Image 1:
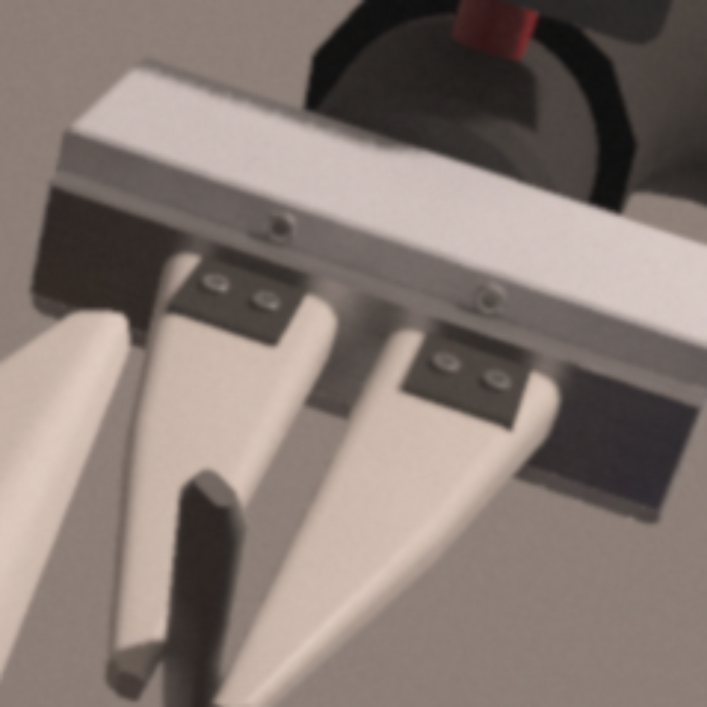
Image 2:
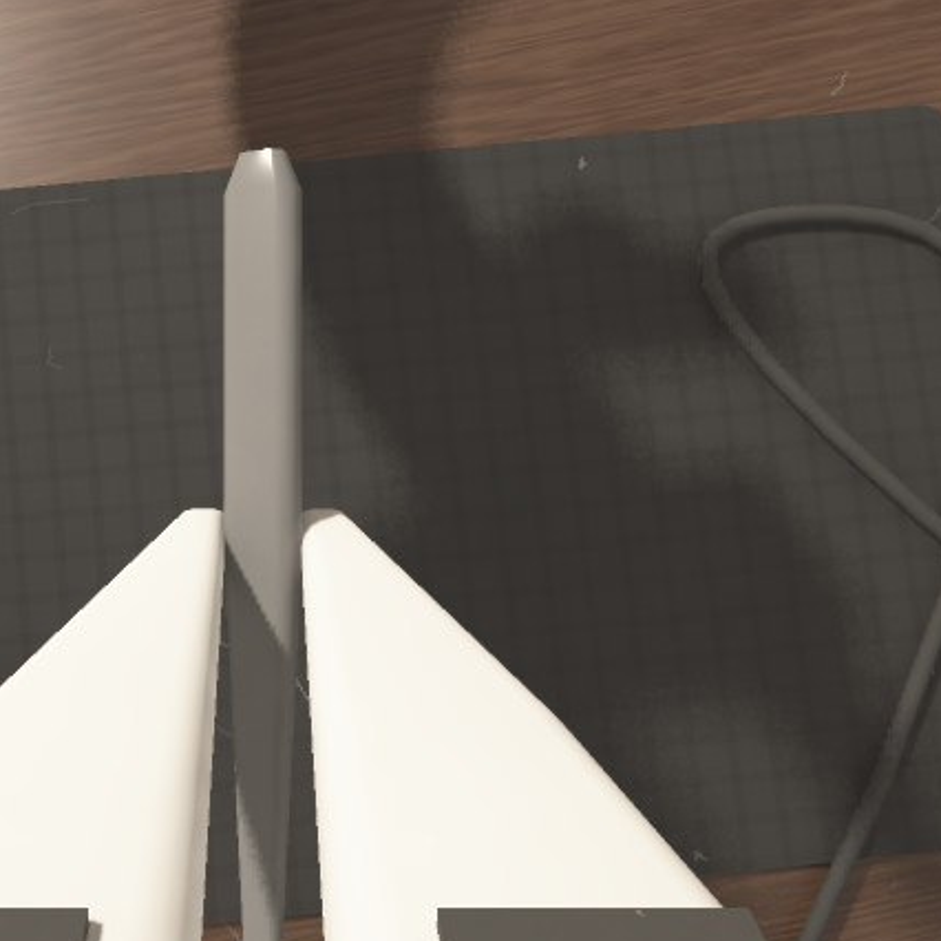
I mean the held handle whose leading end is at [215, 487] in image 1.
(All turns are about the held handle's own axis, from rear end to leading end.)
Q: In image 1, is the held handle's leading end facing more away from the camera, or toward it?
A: Toward
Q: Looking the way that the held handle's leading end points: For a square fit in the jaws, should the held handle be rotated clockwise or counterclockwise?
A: Clockwise
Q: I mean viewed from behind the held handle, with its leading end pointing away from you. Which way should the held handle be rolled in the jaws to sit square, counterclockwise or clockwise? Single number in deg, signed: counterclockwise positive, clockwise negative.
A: -25.9
